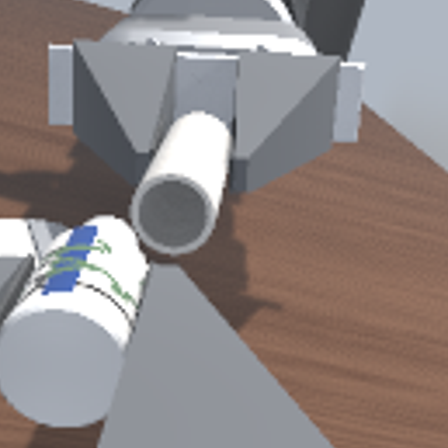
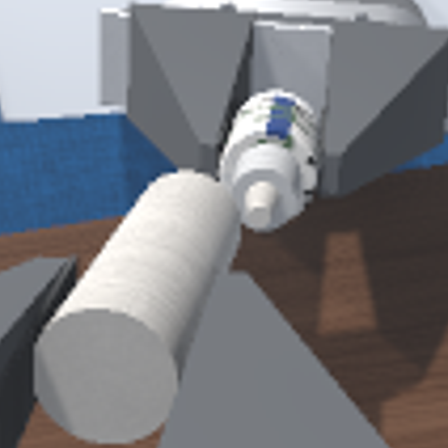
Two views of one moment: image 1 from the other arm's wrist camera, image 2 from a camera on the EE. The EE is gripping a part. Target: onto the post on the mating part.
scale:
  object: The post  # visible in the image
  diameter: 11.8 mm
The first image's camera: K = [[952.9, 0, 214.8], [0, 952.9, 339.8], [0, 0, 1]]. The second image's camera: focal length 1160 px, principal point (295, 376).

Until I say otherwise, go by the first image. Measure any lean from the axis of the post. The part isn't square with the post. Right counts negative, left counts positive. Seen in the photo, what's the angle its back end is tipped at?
-3°
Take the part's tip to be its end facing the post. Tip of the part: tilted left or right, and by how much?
Left by 3°
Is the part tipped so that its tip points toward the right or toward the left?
Its tip points toward the left.
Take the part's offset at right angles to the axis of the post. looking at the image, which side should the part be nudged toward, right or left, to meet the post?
left
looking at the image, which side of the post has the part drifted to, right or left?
right
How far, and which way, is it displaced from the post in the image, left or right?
9.7 mm right
